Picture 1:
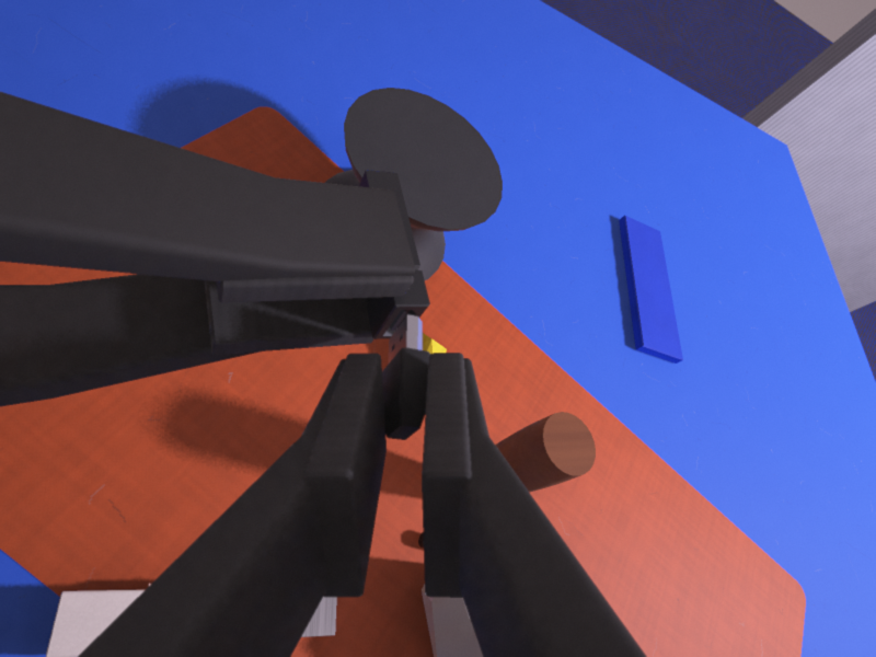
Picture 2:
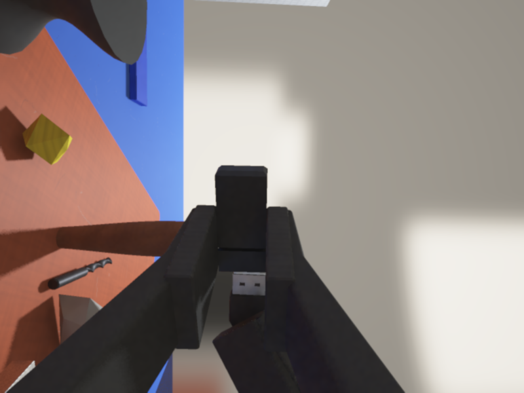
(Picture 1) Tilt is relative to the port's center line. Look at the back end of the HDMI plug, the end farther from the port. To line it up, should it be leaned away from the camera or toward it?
Away

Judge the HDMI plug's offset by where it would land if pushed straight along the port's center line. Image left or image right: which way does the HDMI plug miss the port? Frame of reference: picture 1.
Image right

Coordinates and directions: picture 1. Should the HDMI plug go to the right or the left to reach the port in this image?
The left

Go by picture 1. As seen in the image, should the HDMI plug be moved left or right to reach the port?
Left

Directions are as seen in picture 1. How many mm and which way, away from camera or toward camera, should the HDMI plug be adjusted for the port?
2.8 mm away from the camera.

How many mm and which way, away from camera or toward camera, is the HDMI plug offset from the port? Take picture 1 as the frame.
2.8 mm toward the camera.

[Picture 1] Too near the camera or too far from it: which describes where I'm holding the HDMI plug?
Too near the camera.

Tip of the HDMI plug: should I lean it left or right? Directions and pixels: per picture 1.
Left.

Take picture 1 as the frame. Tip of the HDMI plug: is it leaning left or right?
Right.

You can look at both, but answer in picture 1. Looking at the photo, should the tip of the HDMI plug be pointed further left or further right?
It should be pointed further left.
